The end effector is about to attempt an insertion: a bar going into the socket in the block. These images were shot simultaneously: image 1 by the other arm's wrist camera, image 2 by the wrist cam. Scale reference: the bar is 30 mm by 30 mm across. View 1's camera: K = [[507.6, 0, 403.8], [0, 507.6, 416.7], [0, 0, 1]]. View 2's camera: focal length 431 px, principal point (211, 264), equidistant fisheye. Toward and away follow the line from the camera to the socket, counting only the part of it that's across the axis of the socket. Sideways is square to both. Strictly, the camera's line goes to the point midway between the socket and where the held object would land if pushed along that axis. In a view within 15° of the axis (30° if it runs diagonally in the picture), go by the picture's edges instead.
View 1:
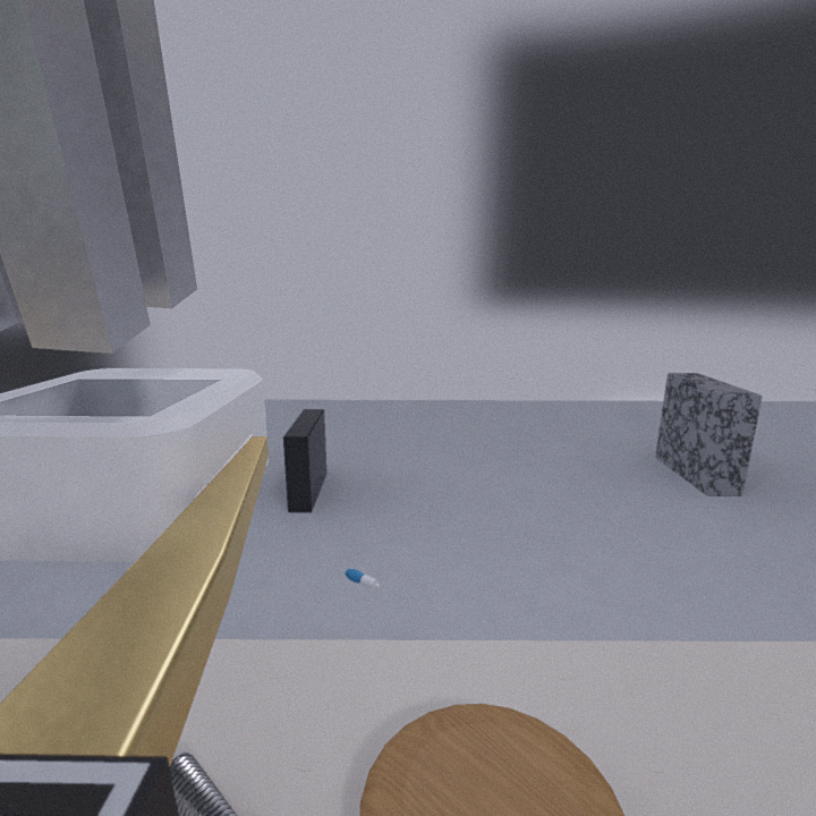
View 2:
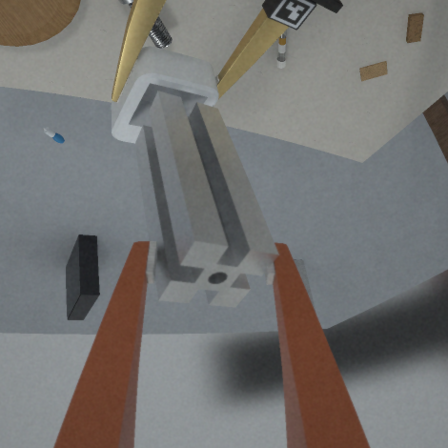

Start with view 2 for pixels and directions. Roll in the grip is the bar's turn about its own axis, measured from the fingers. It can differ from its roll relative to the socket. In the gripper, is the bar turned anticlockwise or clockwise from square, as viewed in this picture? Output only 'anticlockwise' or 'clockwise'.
clockwise
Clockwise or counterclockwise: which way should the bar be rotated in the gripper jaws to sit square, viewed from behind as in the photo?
Counterclockwise
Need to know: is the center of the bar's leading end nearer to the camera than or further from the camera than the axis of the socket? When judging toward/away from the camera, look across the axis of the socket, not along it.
nearer
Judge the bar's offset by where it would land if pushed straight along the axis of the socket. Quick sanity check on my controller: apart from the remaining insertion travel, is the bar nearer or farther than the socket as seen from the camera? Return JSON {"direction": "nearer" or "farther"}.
{"direction": "nearer"}
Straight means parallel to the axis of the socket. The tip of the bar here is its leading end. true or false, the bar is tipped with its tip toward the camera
false
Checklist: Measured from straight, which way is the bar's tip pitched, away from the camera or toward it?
The tip is pitched 16° away from the camera.
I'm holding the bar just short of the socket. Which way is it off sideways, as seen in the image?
Right.
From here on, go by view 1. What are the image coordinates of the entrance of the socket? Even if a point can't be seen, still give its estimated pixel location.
(108, 394)
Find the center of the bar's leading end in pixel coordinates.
(70, 309)
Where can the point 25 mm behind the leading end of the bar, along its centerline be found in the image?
(19, 134)
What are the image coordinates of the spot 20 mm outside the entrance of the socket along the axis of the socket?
(92, 281)
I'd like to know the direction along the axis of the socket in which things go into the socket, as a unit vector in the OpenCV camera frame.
[0.00, 0.97, 0.26]
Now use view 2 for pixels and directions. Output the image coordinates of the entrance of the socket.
(167, 110)
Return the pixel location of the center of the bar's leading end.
(175, 125)
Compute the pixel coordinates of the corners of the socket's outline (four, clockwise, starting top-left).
(149, 83), (208, 97), (182, 134), (128, 124)
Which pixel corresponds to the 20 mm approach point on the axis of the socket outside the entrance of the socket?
(170, 141)
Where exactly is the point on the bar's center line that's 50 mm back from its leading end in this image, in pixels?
(195, 196)
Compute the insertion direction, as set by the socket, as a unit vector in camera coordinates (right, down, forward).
[-0.14, -0.92, 0.37]
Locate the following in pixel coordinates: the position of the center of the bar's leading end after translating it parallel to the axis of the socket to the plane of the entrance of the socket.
(172, 102)
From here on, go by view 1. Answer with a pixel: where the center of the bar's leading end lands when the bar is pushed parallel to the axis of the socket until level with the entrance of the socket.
(85, 402)
